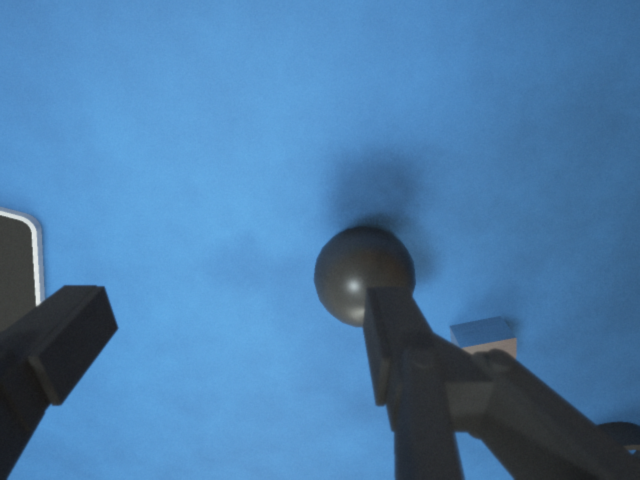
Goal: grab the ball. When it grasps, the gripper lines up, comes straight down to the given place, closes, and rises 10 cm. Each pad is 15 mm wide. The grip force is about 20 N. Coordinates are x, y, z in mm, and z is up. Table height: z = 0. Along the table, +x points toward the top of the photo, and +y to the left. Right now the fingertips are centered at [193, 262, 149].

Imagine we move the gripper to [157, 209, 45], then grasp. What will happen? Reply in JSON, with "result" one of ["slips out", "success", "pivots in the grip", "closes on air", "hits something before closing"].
{"result": "slips out"}

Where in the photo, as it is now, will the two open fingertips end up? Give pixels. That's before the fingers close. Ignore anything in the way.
[312, 244] and [429, 245]

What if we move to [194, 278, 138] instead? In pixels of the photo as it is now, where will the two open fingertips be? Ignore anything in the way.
[79, 281] and [309, 282]

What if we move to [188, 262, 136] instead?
[138, 293] and [358, 294]

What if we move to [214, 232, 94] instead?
[249, 175] and [426, 176]

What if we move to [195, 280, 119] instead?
[105, 249] and [304, 250]
